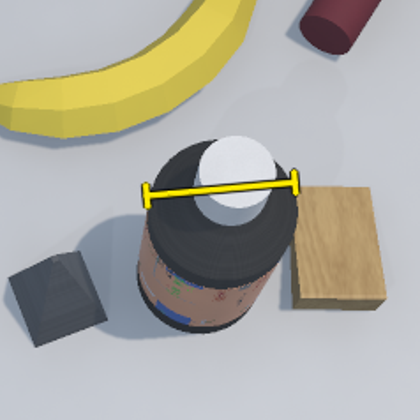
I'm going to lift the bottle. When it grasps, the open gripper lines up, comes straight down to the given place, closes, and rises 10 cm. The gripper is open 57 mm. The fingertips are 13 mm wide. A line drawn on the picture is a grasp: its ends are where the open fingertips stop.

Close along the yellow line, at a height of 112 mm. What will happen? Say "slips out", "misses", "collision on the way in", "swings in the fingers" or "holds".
holds
